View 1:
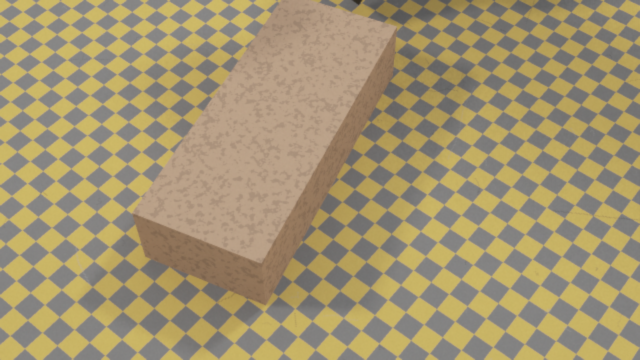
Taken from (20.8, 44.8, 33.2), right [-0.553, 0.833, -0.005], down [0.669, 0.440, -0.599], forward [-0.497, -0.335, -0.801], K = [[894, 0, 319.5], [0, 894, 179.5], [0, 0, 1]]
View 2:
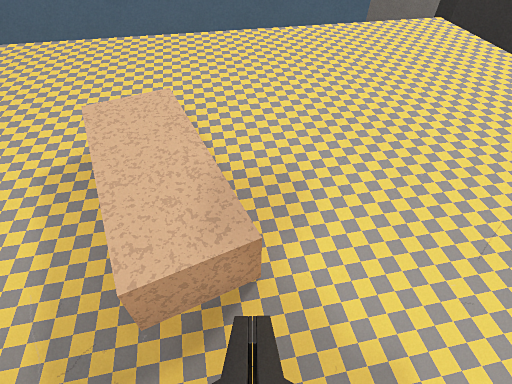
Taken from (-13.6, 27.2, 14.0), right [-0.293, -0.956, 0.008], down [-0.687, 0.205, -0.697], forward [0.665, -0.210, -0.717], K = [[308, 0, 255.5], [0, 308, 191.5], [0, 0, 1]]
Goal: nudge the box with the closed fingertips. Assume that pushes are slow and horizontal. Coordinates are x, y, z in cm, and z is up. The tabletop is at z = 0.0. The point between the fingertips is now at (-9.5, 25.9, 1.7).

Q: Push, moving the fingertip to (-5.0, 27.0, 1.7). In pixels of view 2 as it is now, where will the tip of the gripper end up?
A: (203, 248)

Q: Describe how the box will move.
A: It slides along with almost no turn.
